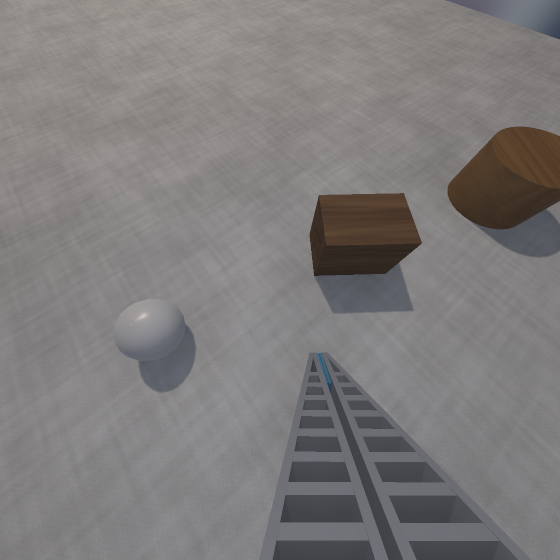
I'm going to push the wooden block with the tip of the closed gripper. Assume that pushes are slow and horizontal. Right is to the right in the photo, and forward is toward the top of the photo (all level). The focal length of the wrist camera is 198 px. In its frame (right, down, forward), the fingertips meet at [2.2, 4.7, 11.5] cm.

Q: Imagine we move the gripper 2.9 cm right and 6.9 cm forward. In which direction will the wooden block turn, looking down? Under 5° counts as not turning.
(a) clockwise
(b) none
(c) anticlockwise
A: b

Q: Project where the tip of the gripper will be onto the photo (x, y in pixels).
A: [351, 256]

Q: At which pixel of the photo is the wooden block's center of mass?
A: [355, 237]
